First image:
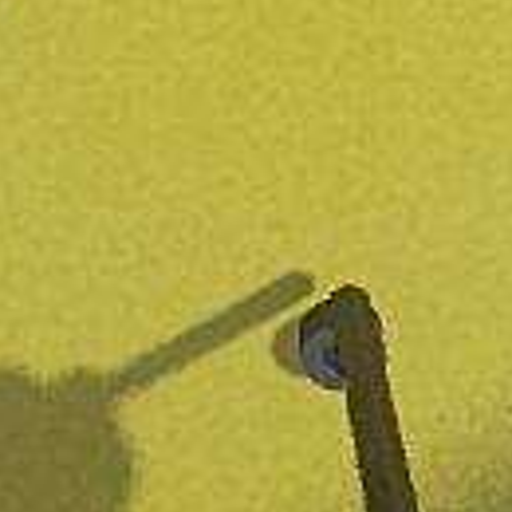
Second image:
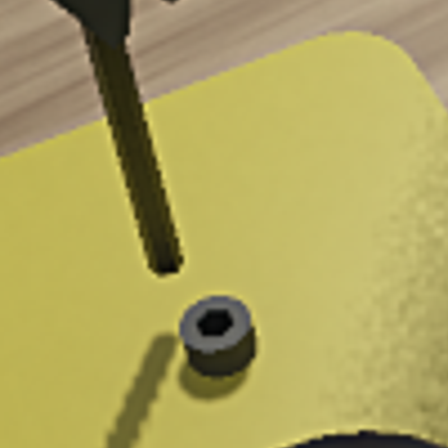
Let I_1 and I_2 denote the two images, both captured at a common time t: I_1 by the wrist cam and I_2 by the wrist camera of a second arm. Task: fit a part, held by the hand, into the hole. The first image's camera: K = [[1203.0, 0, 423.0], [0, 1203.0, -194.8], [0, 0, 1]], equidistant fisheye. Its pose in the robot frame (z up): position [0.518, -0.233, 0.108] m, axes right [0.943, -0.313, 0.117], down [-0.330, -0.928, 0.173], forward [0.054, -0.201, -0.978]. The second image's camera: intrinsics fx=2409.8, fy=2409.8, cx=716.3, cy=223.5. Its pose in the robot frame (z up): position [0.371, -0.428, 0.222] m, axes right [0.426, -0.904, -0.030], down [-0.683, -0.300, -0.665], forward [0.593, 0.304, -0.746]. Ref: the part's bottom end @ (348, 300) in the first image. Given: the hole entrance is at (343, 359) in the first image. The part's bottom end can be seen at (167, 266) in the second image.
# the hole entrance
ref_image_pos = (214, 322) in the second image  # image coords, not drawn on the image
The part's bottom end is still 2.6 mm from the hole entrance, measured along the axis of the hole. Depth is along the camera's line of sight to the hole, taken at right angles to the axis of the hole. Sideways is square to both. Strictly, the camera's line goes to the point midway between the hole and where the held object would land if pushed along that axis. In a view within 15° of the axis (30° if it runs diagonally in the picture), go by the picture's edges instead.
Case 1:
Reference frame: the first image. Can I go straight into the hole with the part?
No. Tilt the part's tail end 2° to the left, pivoting on its tip. Turn it 19° clockwise, as seen from its tail end. Shift the part 1 mm to the left and 8 mm away from the viewer. Then slide it straight in.
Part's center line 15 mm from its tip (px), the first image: (368, 398)
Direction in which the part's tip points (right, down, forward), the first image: [-0.15, -0.14, 0.98]
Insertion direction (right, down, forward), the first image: [-0.12, -0.17, 0.98]
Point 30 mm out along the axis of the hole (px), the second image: (160, 137)
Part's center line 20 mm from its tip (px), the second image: (131, 137)
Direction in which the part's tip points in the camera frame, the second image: [0.03, 0.70, 0.71]
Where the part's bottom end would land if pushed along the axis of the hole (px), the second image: (171, 281)
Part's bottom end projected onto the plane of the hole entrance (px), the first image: (346, 284)
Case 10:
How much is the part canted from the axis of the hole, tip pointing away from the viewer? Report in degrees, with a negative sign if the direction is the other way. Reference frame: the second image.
-3
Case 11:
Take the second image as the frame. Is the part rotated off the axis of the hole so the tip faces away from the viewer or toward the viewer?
Toward
